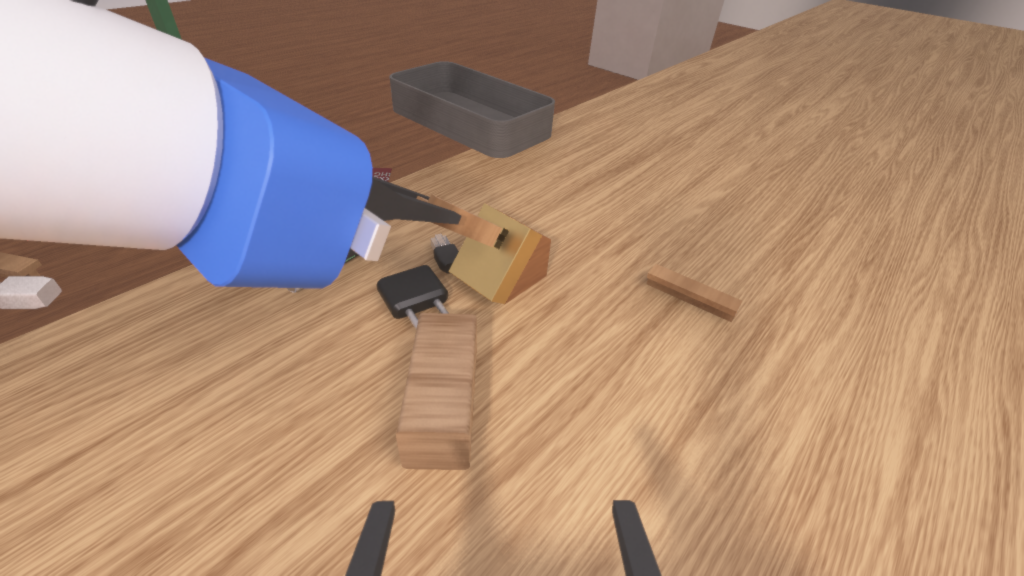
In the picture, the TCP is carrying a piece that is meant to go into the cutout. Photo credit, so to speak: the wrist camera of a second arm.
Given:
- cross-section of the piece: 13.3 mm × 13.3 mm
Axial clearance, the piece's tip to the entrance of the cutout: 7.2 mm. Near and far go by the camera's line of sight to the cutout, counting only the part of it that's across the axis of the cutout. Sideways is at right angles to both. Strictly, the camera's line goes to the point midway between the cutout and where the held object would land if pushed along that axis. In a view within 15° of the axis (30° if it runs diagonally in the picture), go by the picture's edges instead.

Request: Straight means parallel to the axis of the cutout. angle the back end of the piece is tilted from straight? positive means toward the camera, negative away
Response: -3.7°

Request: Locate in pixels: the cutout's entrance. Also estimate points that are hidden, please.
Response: (496, 235)

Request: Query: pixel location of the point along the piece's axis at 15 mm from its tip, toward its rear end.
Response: (475, 227)

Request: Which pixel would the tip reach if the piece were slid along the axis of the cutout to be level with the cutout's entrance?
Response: (496, 236)

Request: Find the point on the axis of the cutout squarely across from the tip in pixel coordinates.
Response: (490, 233)

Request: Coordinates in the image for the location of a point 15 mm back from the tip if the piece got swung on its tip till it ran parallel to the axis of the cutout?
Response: (476, 227)
